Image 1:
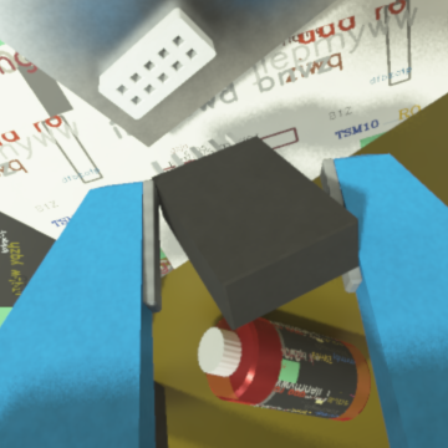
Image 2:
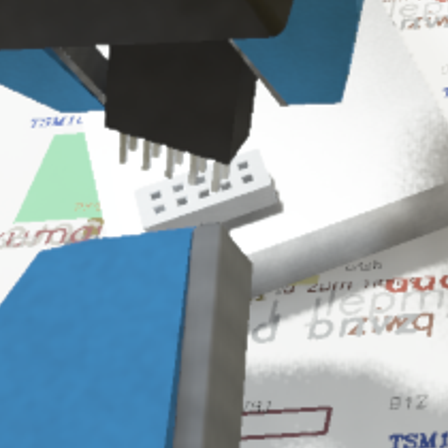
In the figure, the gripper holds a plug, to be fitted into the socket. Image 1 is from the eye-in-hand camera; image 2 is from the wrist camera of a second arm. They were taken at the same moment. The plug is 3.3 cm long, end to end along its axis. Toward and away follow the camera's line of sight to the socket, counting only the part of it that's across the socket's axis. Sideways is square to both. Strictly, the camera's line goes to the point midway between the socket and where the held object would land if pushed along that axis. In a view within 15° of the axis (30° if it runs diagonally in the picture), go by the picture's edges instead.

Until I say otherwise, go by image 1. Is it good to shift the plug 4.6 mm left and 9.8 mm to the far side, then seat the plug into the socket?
No. That move goes the wrong way. Tilt the plug's tail end 17 degrees left and 12 degrees to the far side, pivoting on its tip. Twist it 33 degrees counterclockwise, as seen from its tail end. Shift the plug 4.6 mm left and 9.8 mm to the near side. Then push it straight in.
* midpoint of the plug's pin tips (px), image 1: x=194, y=157
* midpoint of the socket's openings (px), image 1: x=156, y=72
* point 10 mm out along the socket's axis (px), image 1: x=159, y=104
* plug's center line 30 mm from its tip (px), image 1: x=285, y=262
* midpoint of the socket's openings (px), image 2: x=202, y=186
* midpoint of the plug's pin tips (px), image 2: x=174, y=169
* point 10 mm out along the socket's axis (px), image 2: x=183, y=139
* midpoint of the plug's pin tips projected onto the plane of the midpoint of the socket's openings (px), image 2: x=200, y=233
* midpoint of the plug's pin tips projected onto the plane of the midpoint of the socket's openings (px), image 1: x=186, y=112
